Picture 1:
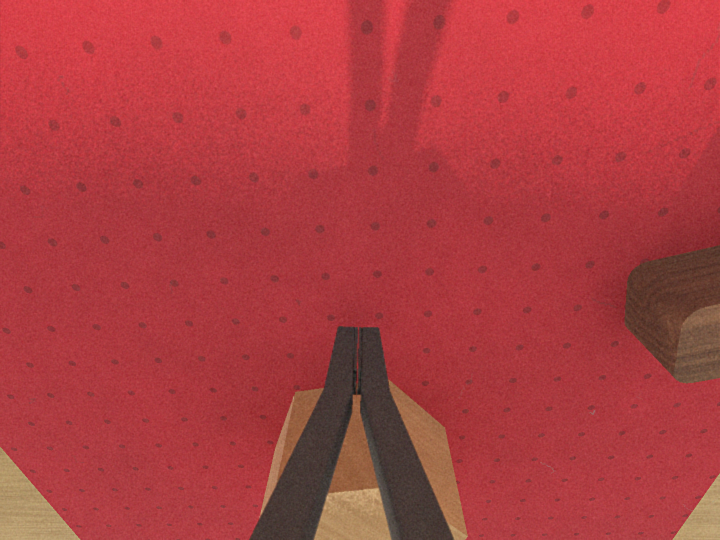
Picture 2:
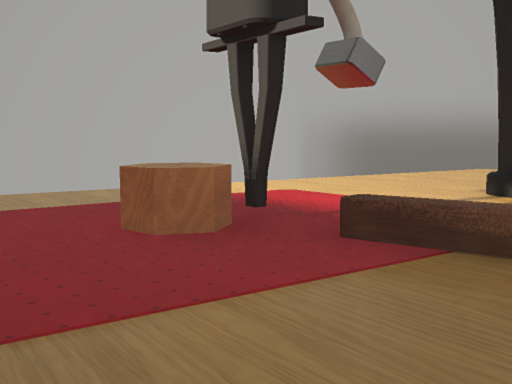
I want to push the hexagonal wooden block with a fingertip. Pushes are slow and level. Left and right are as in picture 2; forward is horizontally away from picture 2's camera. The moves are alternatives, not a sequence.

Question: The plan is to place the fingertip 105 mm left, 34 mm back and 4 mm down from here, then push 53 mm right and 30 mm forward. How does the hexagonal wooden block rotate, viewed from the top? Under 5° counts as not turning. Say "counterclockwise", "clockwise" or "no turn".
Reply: clockwise

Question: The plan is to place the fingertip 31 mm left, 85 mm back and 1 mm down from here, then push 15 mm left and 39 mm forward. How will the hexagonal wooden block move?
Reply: It slides along with almost no turn.

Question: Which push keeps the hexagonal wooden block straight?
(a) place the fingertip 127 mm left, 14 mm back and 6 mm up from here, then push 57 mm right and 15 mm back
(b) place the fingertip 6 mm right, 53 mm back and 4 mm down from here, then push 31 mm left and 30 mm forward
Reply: (a)

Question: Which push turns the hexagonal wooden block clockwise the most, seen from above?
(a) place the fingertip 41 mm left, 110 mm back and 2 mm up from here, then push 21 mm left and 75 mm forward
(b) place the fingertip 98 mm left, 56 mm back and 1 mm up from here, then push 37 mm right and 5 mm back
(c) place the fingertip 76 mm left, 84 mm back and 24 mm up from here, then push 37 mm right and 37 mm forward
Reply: (a)

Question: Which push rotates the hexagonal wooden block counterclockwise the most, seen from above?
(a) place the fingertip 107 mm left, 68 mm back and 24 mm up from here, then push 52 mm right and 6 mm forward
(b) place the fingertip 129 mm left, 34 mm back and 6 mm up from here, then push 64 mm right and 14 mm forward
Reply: (a)

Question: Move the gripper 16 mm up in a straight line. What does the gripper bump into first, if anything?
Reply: Nothing
